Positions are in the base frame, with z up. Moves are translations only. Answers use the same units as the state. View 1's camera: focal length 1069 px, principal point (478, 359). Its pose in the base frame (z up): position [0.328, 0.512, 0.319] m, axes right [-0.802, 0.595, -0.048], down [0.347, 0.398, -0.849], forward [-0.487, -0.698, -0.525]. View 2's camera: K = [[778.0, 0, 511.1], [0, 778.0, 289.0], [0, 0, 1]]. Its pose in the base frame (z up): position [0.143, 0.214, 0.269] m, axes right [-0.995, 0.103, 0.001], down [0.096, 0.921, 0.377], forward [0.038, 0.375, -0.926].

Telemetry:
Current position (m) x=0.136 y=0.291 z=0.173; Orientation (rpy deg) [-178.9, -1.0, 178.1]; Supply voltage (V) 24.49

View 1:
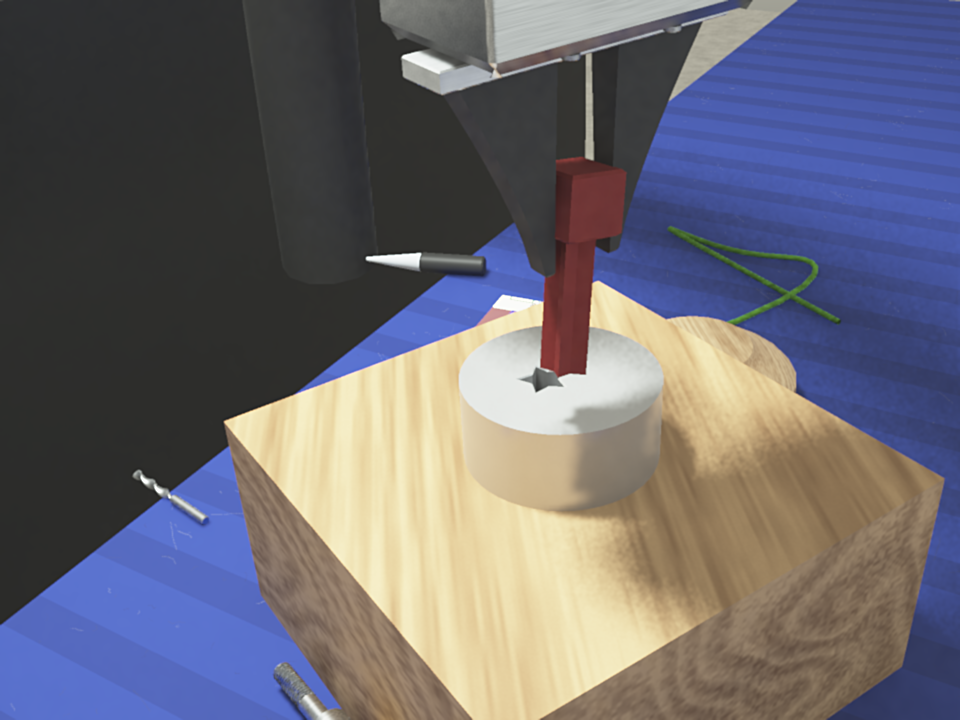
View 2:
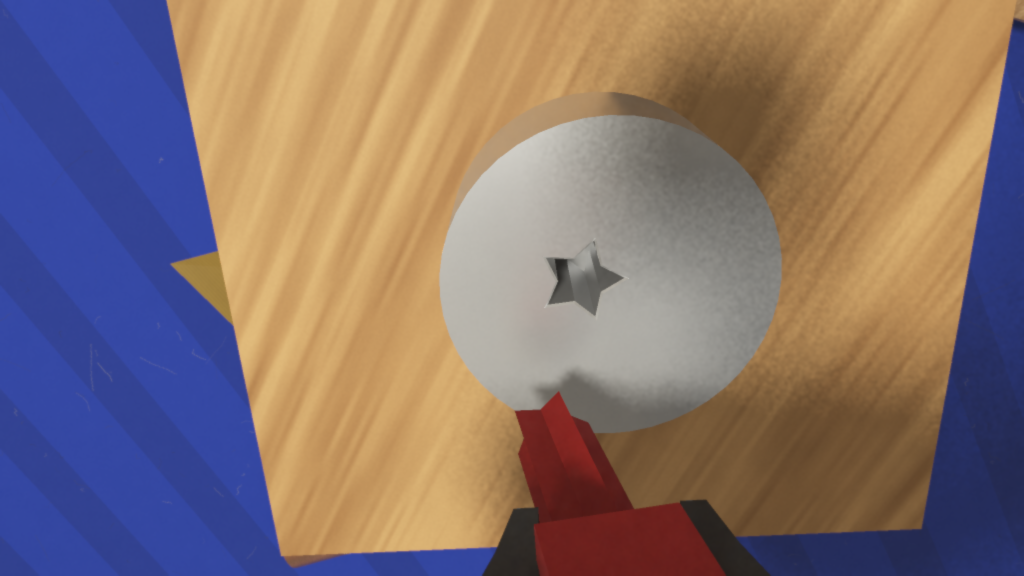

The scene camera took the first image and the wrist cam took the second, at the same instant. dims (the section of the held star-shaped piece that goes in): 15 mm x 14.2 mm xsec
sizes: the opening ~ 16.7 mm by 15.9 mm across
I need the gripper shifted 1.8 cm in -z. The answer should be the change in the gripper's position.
x=0.000 y=0.000 z=-0.018
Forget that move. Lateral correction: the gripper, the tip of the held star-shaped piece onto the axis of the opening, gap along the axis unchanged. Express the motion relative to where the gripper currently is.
x=-0.009 y=-0.022 z=0.000
